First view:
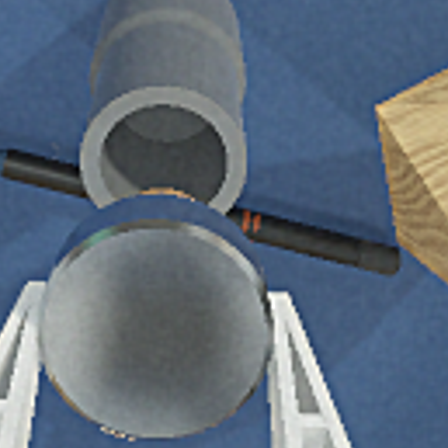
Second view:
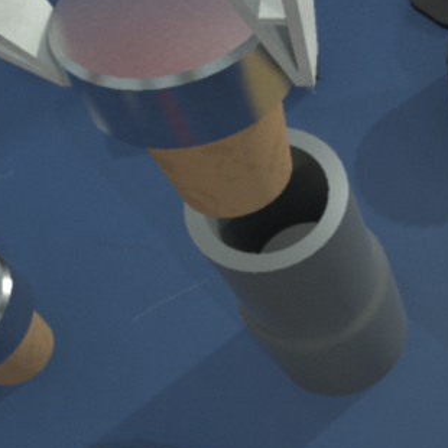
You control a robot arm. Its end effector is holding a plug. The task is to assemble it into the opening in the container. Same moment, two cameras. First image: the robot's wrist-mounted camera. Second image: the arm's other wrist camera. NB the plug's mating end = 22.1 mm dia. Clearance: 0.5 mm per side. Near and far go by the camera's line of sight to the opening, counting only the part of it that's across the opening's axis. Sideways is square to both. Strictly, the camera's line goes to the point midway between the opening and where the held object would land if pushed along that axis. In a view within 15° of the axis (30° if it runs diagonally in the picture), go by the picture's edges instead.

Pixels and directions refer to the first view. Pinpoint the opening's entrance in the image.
(163, 163)
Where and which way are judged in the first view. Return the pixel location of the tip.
(161, 242)
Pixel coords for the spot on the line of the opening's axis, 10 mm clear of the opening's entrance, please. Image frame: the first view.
(162, 189)
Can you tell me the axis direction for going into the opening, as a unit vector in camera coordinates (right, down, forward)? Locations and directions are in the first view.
[0.02, -0.38, 0.92]
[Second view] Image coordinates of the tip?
(235, 172)
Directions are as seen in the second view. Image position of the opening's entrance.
(266, 196)
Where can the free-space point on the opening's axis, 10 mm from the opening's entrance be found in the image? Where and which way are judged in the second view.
(252, 170)
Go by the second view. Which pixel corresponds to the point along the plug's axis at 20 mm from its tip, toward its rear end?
(199, 86)
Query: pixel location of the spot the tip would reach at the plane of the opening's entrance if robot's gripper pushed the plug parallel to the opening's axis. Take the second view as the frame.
(264, 222)
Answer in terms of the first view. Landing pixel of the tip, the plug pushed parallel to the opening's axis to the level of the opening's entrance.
(164, 190)
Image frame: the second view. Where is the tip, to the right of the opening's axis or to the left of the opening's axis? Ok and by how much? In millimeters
3 mm left
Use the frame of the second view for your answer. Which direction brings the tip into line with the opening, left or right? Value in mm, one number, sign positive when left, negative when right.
-3
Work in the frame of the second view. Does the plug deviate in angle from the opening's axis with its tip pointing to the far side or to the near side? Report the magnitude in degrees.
9 degrees to the near side
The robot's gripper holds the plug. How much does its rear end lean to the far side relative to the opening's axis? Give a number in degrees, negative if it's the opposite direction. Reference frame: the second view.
9
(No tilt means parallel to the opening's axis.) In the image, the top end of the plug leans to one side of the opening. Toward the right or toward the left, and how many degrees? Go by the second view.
Toward the right, 5°
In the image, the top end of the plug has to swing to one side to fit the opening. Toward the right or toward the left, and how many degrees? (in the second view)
Toward the left, 5°
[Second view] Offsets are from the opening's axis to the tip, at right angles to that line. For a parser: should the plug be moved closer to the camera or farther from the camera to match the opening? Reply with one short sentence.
It should be moved farther from the camera.
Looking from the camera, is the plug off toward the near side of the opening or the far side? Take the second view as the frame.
Near side
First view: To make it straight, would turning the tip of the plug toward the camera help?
Yes
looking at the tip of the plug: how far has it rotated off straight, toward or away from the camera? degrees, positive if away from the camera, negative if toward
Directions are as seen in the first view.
+11°
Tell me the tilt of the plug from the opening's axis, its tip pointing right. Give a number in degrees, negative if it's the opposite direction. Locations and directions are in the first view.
1
